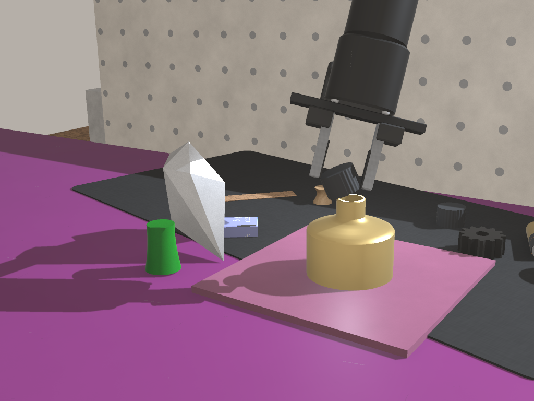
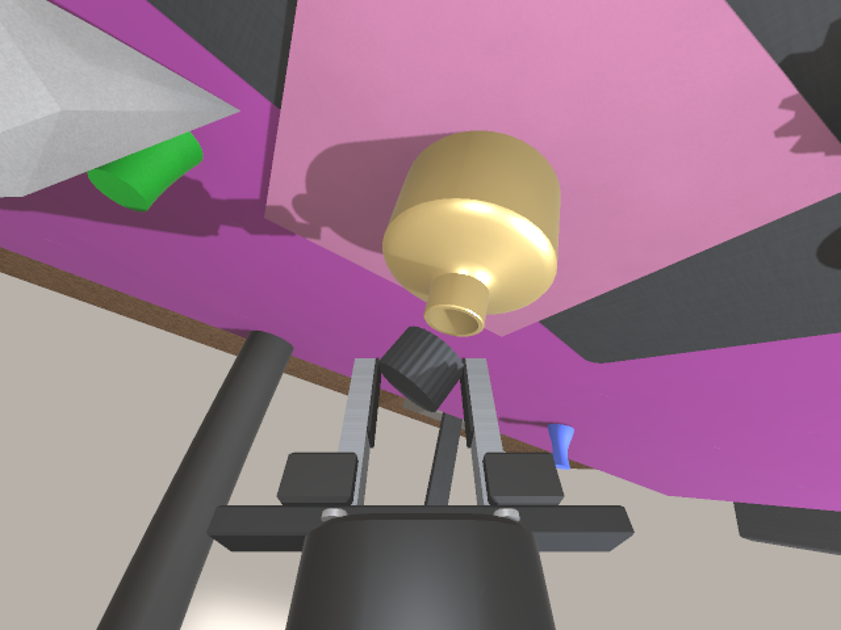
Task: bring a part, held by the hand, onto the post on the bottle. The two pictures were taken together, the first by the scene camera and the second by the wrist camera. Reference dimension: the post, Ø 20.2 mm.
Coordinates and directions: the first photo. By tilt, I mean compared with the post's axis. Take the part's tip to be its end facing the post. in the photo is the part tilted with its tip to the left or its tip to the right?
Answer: right
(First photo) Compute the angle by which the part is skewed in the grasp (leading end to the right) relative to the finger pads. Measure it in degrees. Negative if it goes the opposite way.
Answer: 37.3
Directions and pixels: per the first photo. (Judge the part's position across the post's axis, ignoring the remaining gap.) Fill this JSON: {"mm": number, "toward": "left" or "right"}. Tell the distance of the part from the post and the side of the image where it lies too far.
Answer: {"mm": 4.1, "toward": "left"}
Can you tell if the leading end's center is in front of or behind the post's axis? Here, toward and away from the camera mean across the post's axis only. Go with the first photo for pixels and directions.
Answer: In front
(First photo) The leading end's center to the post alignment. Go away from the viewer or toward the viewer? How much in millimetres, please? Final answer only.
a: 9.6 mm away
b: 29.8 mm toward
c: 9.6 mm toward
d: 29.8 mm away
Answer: a
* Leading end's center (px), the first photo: (345, 191)
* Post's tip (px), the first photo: (351, 198)
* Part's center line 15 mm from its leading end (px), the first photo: (336, 172)
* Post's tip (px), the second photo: (453, 322)
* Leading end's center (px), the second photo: (434, 351)
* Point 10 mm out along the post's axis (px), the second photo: (447, 349)
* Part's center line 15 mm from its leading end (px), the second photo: (407, 384)
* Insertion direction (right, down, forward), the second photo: [0.23, -0.85, 0.48]
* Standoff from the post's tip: 7.3 mm
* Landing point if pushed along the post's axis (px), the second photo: (439, 332)
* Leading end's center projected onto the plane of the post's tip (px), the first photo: (344, 201)
